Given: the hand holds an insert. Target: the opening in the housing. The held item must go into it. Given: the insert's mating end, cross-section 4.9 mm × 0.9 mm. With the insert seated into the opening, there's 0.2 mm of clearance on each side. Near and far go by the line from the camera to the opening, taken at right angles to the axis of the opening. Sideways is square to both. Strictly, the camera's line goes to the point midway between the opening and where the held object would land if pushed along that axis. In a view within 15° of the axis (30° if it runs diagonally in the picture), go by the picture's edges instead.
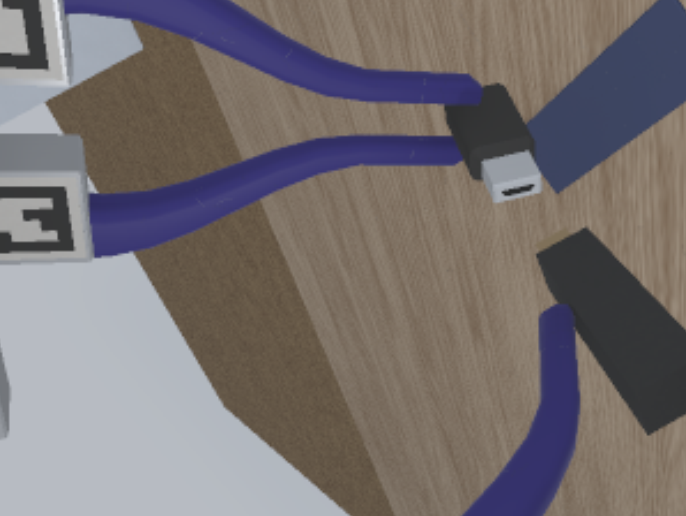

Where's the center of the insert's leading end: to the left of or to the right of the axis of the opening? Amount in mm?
Right, 1.1 mm
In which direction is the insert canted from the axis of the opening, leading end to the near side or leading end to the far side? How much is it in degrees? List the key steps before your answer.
If it were straight, the insert would be seen about 47° from end-on
It's seen about 43° from end-on
Its rear end leans 47 - 43 = 4° to the near side, so its leading end points to the far side
Answer: Far side, 4 deg
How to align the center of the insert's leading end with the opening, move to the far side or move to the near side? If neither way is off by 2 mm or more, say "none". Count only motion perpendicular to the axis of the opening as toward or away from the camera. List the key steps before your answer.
Leading end at (550, 238), opening at (518, 190)
Gap along the axis ≈ 14.1 mm
Pushed straight in, it lands at (518, 175)
Its miss has a component of 13.2 px to the near side
Scale that way ≈ 4.97 px/mm
Offset = 13.2 / 4.97 = 2.7 mm
Answer: Far side
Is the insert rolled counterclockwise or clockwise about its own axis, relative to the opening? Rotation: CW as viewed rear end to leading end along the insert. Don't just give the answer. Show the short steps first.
Across its leading end, its midline runs from (535, 246) to (565, 230)
Matched to the opening, that would run from (535, 243) to (566, 233)
So it's rolled about 13° counterclockwise
Answer: Counterclockwise
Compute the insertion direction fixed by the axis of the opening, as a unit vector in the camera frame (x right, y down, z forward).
[-0.31, -0.73, 0.60]
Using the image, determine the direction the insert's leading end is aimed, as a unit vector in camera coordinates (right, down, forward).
[-0.40, -0.61, 0.68]
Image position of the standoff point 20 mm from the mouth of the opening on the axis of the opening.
(564, 282)
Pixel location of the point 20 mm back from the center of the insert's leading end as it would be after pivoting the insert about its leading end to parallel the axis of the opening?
(604, 343)
